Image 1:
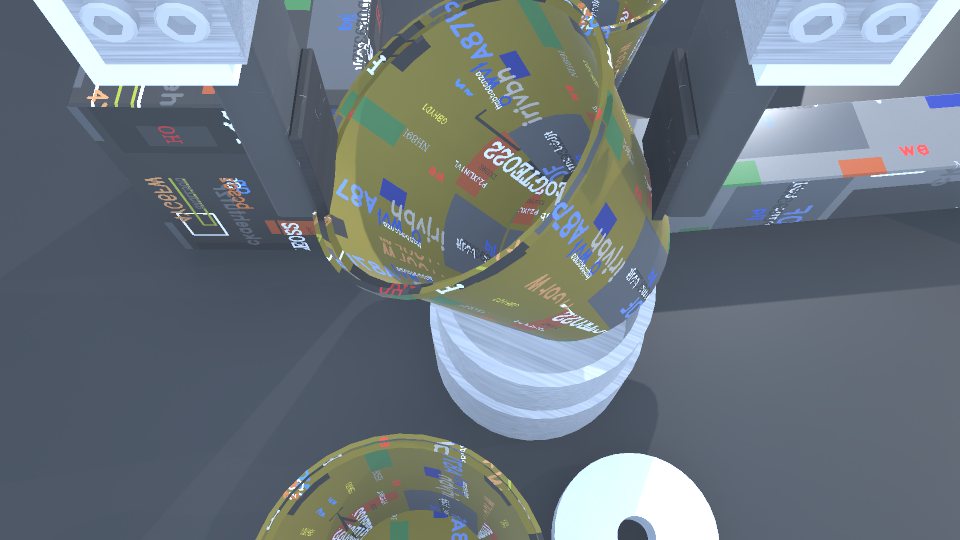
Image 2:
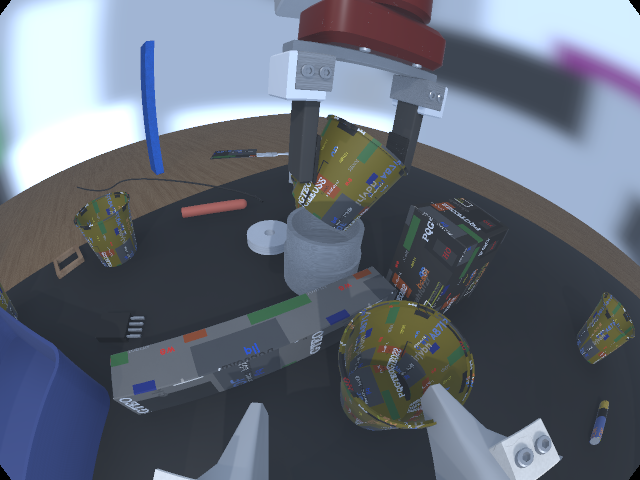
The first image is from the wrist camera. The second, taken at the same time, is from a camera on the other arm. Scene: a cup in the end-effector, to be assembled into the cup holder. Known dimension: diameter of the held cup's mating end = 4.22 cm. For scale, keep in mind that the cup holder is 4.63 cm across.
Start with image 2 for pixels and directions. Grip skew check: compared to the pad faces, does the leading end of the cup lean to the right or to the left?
left
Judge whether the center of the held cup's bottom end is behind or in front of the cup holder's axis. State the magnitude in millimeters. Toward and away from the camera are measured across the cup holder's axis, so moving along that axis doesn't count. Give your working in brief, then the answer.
Image 2: leading end at [319, 210], cup holder at [325, 222]
Image 1: leading end at [577, 250], cup holder at [544, 278]
Let g be the gap along the axis, d the offset away from image 2's camera, and s the offset to the right in image 2
s ≈ -4.8 mm
In image 2 it looks 7.3 mm out along the axis: 0.85 g + 0.53 d + 0.01 s = 7.3
In image 1 it looks 7.5 mm out along the axis: 0.42 g - 0.87 d + 0.27 s = 7.5
Solving: g = 11.5 mm, d = -4.6 mm
So: in front, 4.6 mm
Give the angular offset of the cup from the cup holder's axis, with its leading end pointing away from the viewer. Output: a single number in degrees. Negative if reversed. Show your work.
If it were straight, the cup would be seen about 61° from end-on
It's seen about 78° from end-on
Its top leans 78 - 61 = 17° away from the viewer, so its leading end points toward the viewer
So: -17
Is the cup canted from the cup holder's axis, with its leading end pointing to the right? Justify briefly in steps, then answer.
Leading end at [319, 210]
50 mm back along its center line: [367, 145]
If it were straight, that would be at [328, 131]
The difference has a component of 41.9 px to the right
At about 1.74 px/mm, that's 41.9 / 1.74 = 24.1 mm
Its top leans asin(24.1 / 50) = 29° that way, so its leading end points to the left
So: no
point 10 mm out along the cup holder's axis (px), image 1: [547, 260]
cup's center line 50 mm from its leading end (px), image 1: [447, 132]
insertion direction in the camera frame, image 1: [0.00, 0.42, 0.91]
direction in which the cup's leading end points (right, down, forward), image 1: [0.54, 0.38, 0.75]
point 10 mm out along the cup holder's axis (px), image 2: [327, 209]
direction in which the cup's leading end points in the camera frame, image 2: [-0.57, 0.77, 0.30]
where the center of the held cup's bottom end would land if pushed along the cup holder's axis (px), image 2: [318, 225]
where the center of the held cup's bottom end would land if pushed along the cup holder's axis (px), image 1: [571, 272]
